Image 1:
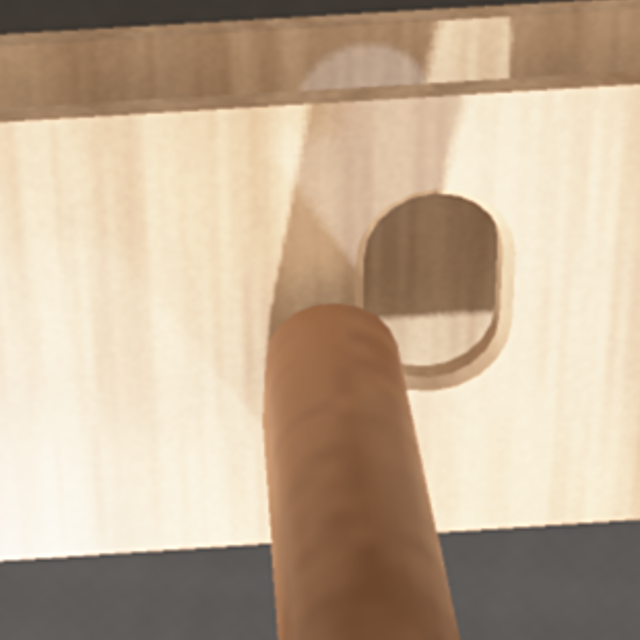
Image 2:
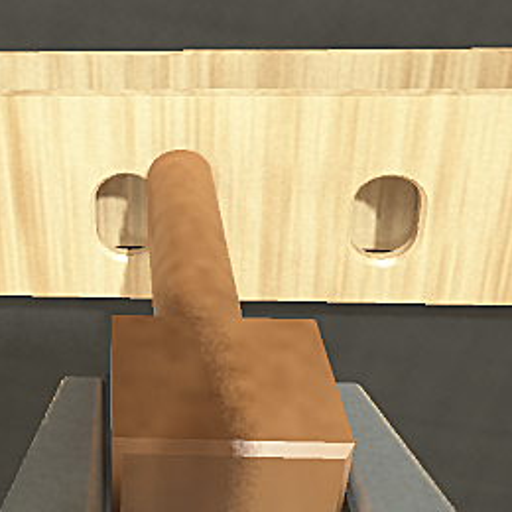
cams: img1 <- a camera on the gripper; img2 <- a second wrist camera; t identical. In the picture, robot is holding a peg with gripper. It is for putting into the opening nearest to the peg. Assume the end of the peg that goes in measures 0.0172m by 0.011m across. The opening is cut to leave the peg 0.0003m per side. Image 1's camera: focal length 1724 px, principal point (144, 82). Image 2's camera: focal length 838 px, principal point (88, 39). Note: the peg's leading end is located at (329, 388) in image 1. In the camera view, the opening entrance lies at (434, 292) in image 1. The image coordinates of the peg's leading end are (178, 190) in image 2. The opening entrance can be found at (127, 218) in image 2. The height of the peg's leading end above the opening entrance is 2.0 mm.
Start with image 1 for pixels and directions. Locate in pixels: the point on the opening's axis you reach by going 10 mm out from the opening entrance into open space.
(459, 360)
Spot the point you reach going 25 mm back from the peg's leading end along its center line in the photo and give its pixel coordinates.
(358, 593)
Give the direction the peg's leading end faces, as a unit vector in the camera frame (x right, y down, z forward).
[0.02, -0.41, 0.91]
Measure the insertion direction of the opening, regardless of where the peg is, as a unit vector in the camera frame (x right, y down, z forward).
[-0.04, -0.41, 0.91]
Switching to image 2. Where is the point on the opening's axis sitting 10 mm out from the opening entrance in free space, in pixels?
(125, 254)
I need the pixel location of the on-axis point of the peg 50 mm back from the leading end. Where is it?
(212, 436)
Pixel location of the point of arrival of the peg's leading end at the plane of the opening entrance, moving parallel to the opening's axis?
(178, 184)
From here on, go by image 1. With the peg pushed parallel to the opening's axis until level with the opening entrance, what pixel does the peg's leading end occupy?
(326, 375)
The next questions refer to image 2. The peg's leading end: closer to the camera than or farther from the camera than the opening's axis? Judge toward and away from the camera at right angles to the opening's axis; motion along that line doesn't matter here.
closer
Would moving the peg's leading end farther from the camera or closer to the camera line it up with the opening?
farther
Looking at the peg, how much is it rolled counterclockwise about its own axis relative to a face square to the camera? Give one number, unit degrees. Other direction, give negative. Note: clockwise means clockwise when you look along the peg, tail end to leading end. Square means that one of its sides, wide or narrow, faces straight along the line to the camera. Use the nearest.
-10
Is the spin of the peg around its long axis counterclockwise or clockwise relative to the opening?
clockwise
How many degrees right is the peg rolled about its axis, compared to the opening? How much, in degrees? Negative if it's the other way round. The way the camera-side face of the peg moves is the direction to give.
3
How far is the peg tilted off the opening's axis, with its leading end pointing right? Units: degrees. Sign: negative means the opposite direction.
-4
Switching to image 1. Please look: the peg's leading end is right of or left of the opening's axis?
left
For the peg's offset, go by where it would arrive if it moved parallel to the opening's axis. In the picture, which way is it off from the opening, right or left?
left
